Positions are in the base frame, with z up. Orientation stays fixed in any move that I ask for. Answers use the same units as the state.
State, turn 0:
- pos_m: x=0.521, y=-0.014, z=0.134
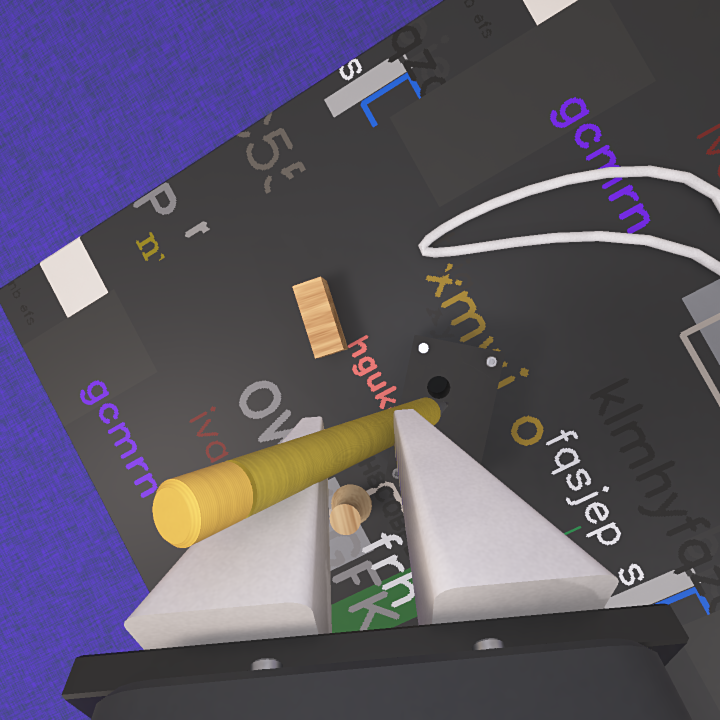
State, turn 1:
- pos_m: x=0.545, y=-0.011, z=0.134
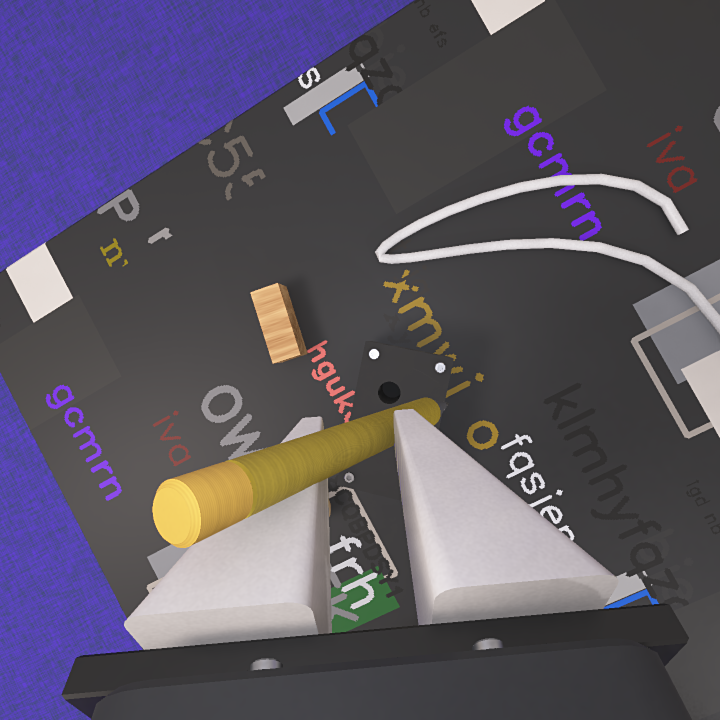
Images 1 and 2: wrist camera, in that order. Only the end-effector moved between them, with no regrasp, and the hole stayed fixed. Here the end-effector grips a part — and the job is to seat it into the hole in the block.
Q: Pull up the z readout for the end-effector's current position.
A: 0.134 m
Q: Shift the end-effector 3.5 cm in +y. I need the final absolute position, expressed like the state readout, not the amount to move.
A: x=0.545, y=0.024, z=0.134
